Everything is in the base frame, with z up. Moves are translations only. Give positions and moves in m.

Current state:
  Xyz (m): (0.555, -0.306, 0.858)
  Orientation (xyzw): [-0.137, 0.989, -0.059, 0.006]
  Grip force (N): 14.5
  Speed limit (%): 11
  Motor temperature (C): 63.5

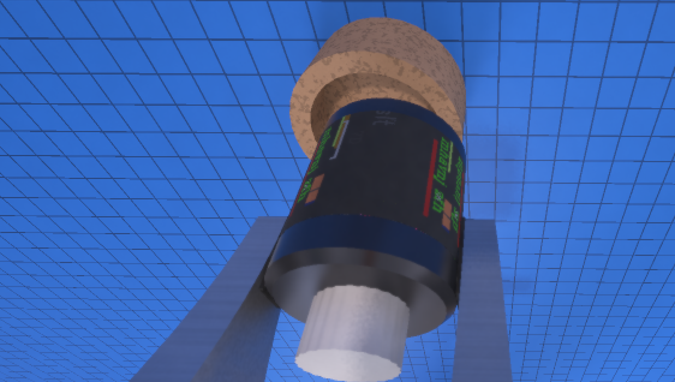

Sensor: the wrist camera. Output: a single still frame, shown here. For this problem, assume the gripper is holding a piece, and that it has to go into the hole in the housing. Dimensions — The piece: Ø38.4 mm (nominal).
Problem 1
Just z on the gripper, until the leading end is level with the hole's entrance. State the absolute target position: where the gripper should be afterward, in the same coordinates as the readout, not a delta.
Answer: (0.555, -0.306, 0.841)

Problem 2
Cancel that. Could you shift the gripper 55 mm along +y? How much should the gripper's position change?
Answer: (0.000, 0.055, 0.000)
